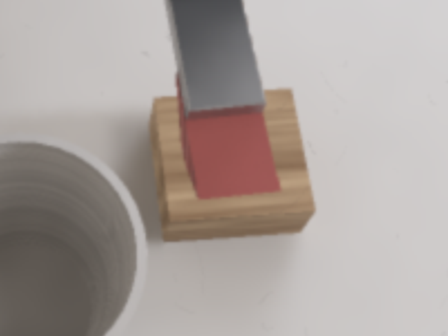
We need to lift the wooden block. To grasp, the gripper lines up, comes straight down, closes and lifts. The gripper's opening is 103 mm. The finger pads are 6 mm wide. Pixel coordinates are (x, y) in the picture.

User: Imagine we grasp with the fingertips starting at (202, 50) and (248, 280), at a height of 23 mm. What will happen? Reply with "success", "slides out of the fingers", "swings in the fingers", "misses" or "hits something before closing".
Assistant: success
